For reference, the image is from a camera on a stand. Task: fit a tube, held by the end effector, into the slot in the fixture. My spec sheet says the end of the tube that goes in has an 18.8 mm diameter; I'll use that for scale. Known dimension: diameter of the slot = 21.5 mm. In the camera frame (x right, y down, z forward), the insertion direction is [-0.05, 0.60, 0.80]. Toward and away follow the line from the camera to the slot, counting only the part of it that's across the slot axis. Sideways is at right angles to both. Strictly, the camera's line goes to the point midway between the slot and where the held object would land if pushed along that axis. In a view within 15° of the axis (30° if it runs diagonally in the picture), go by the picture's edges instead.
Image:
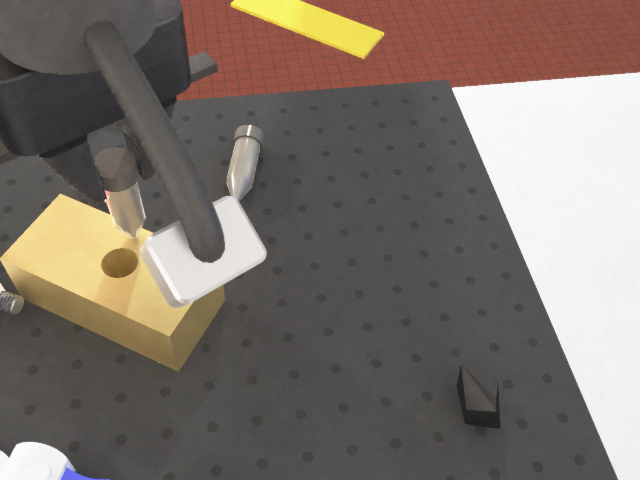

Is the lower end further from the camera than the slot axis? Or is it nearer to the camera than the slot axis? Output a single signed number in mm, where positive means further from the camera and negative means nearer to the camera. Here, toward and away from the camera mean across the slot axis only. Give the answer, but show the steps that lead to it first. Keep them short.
Lower end at x=133, y=236, slot at x=119, y=262
Gap along the axis ≈ 0.2 mm
Pushed straight in, it lands at x=133, y=236
Its miss has a component of 21.8 px further from the camera
Scale that way ≈ 1.33 px/mm
Offset = 21.8 / 1.33 = 16.4 mm
Answer: 16.4
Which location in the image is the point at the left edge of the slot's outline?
x=101, y=267
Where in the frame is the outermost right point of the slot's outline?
x=137, y=257
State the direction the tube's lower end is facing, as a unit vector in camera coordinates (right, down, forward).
[-0.05, 0.60, 0.80]
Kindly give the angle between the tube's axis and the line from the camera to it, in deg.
39
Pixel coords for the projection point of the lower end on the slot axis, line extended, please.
x=119, y=262
